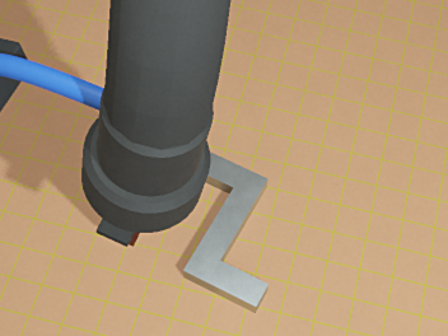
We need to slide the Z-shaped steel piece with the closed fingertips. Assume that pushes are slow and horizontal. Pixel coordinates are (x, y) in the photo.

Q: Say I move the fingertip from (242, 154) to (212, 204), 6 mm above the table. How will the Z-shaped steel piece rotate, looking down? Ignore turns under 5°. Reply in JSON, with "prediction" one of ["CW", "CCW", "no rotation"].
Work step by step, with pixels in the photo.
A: In the photo, it goes mostly down.
The center of mass is at (226, 226).
The push's line passes left of the center of mass.
Pushing down, left of the center of mass, turns it counterclockwise.
Answer: {"prediction": "CCW"}
